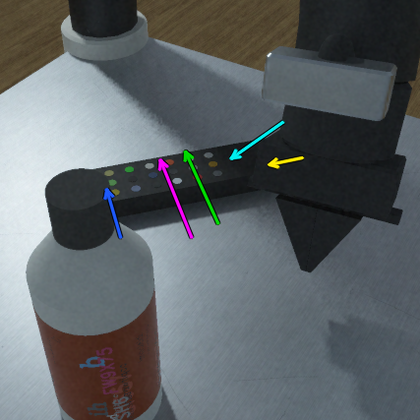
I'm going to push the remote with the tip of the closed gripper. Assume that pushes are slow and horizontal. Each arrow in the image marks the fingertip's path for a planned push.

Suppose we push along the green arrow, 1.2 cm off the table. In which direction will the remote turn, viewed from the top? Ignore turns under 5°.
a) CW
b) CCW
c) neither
b
